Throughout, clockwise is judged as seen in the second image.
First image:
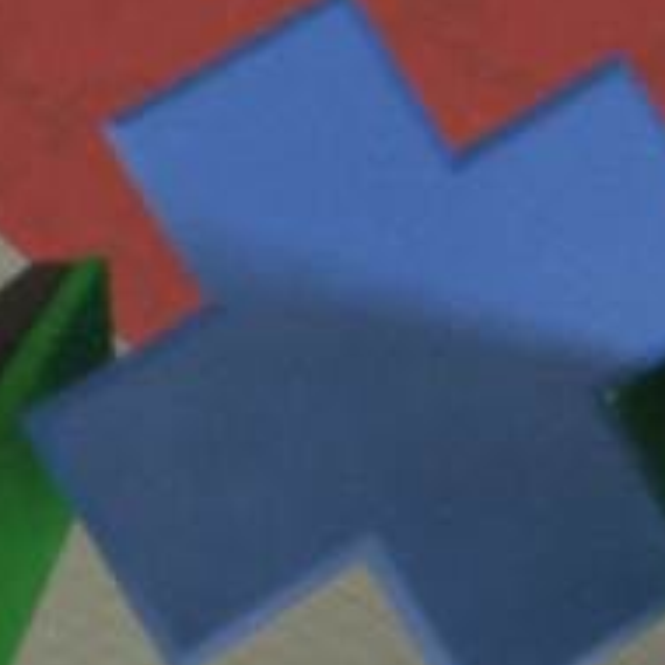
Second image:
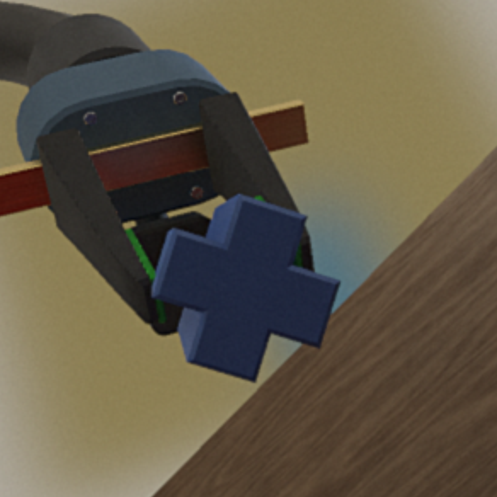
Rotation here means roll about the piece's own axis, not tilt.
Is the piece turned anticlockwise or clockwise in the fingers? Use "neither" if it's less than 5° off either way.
Clockwise
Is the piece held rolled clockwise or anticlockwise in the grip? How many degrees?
31.6° clockwise
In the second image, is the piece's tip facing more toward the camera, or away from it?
Toward
